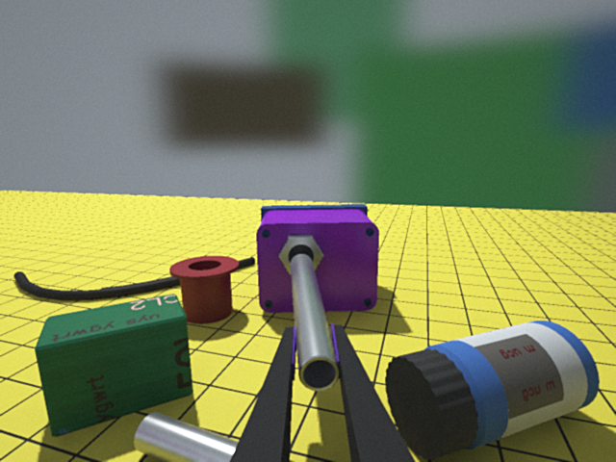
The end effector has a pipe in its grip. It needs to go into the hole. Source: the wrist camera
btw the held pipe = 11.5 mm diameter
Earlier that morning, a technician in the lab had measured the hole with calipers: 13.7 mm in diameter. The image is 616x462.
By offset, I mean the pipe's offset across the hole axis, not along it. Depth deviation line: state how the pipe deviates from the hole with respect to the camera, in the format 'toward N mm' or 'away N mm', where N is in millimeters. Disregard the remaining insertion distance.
away 1.7 mm

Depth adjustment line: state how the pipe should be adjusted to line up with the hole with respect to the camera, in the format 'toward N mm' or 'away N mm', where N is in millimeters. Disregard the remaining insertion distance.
toward 1.7 mm

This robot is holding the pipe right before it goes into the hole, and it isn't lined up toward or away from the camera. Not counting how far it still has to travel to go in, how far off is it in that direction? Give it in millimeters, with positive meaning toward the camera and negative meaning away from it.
-1.7 mm

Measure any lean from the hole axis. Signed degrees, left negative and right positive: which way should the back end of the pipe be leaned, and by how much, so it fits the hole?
-2.5°

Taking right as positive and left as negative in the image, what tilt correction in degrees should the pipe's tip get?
2.5°

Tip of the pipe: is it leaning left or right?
Left.
